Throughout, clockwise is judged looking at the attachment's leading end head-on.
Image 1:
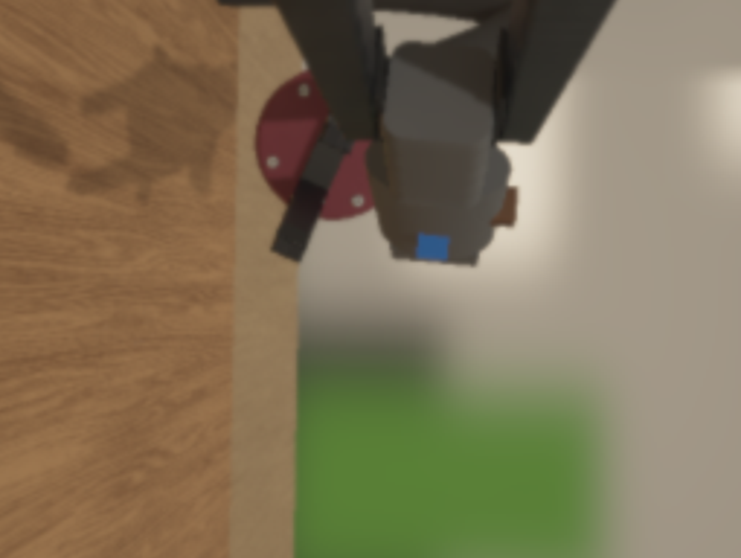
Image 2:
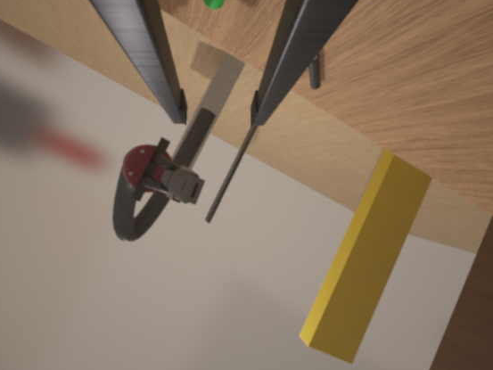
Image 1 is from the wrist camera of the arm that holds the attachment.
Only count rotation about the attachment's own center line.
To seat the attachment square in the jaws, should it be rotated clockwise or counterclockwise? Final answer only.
Clockwise

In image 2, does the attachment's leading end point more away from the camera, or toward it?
Toward
